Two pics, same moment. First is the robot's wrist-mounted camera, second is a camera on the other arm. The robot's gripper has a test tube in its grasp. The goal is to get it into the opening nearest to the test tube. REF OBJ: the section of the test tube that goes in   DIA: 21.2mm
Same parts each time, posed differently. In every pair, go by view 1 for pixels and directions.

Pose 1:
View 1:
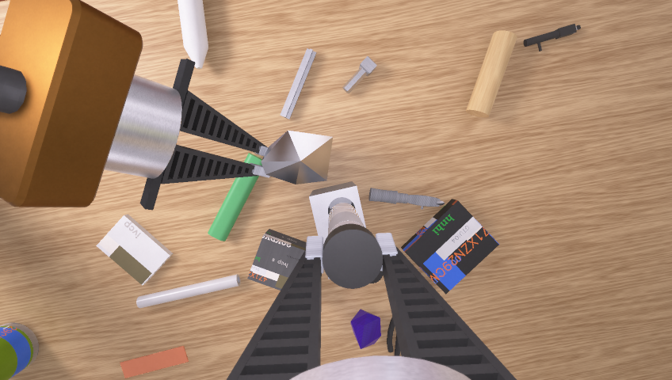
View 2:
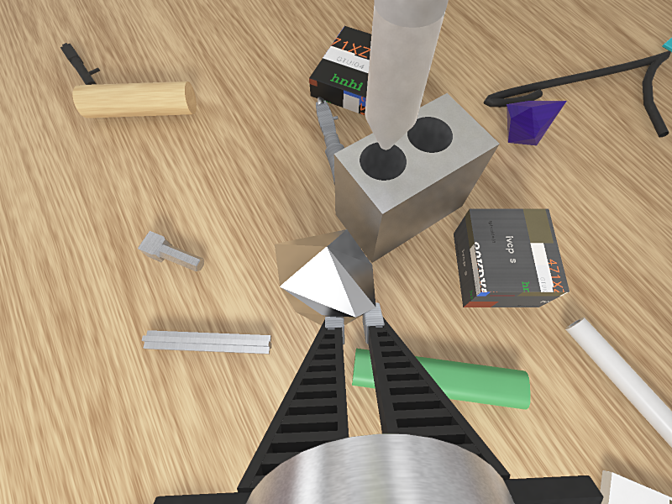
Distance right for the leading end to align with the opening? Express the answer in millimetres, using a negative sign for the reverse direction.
0

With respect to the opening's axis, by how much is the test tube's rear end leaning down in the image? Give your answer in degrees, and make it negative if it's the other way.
0.0

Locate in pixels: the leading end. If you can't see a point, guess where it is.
(342, 213)

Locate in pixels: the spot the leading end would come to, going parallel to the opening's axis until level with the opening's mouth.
(341, 210)

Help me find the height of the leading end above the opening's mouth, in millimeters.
11 mm

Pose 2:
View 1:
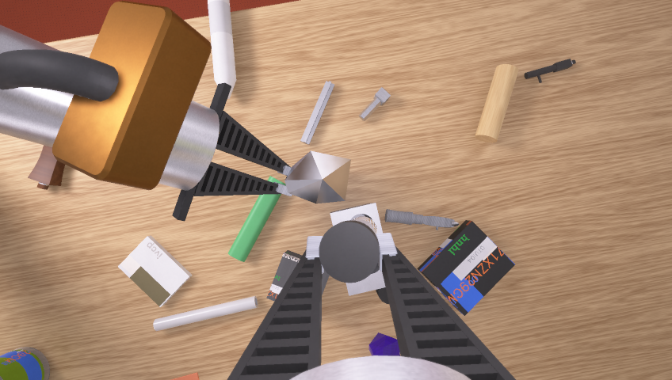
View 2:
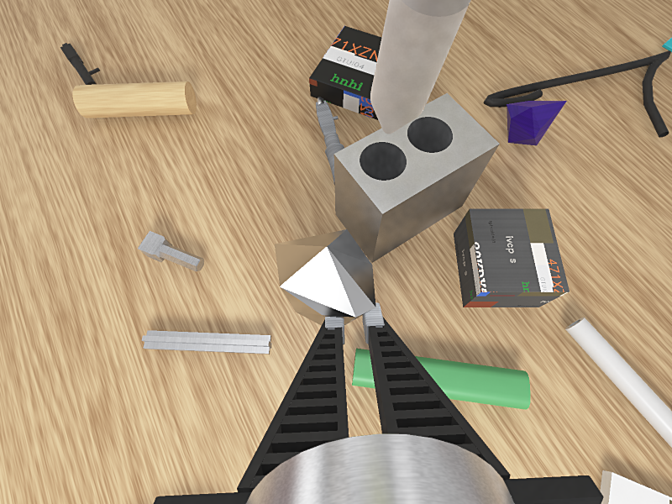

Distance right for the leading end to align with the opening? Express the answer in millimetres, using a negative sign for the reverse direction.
0

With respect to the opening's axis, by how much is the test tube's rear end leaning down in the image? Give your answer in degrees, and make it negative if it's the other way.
+0.6

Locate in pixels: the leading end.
(363, 228)

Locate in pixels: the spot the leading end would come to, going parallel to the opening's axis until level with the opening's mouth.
(361, 227)

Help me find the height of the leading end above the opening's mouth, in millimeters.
22 mm

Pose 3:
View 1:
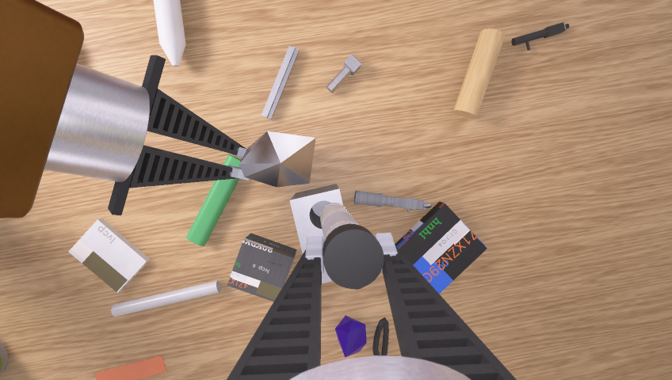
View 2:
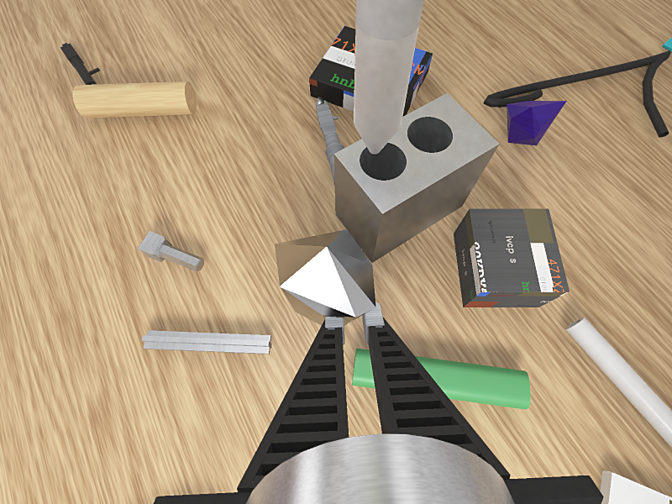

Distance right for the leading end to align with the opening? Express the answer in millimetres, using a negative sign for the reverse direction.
-7

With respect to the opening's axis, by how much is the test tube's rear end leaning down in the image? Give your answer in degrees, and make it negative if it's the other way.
0.0

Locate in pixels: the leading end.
(332, 213)

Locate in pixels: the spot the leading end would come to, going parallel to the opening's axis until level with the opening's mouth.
(332, 212)

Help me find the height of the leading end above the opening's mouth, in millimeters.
1 mm

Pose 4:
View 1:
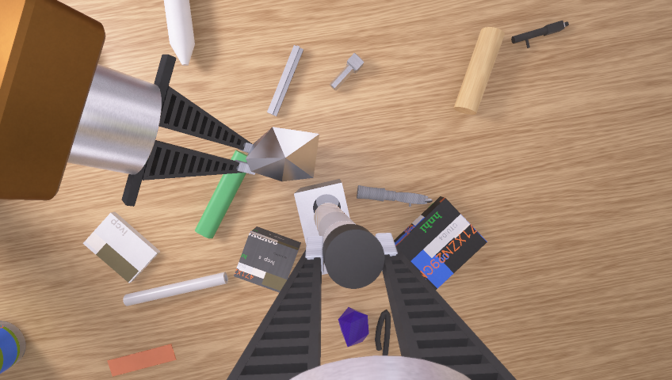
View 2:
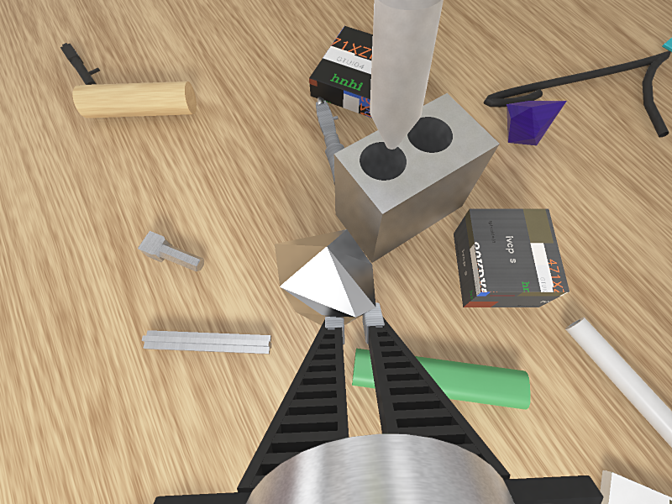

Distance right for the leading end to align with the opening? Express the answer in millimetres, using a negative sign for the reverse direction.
+1

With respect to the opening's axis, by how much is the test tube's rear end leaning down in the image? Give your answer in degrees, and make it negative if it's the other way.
0.0

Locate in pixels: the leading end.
(325, 213)

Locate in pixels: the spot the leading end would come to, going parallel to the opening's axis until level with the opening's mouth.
(325, 211)

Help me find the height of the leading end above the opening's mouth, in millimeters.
11 mm
